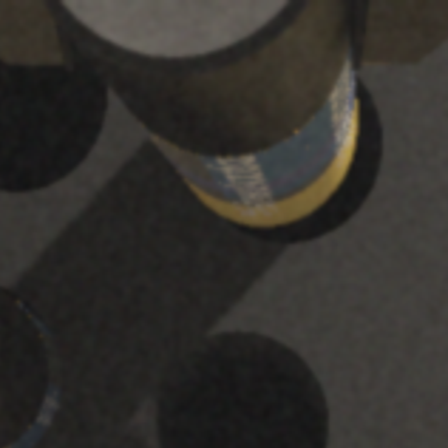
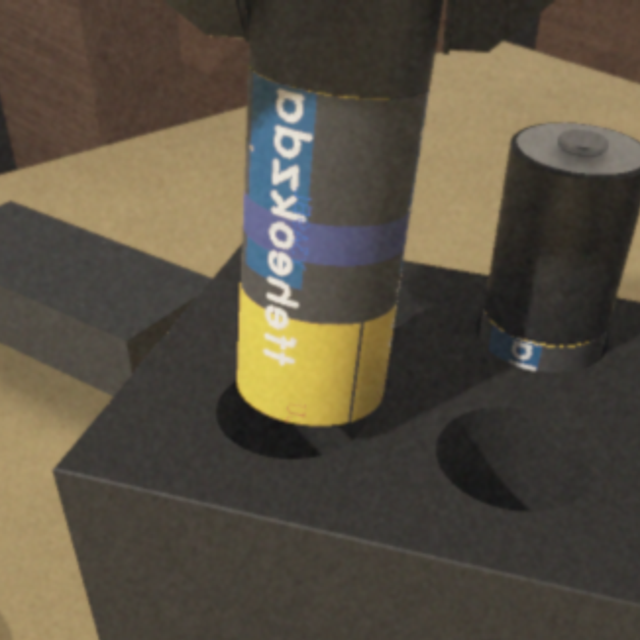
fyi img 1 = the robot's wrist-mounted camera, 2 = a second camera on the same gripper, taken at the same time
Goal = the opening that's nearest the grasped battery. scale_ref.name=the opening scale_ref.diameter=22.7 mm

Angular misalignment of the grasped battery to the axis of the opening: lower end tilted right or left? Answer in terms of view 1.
Right
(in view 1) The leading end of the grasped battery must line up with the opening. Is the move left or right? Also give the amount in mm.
Right, 3 mm
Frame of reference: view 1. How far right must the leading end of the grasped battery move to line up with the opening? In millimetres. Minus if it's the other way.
3
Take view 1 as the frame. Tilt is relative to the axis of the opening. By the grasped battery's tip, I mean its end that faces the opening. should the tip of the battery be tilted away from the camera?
no
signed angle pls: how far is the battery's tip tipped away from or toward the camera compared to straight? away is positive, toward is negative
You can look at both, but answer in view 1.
+5.5°
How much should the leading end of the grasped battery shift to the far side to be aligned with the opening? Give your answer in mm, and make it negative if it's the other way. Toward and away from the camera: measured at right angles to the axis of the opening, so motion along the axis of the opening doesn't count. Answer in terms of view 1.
0
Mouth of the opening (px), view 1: (288, 145)
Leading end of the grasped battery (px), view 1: (264, 130)
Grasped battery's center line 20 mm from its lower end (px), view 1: (249, 88)
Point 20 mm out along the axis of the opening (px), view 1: (290, 87)
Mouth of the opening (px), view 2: (292, 409)
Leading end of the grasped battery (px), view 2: (310, 386)
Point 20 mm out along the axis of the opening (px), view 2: (290, 291)
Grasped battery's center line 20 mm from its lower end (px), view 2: (323, 256)
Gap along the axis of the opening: 5 mm
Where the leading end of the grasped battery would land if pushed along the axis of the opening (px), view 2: (310, 412)
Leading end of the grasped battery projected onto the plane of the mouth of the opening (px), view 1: (265, 142)
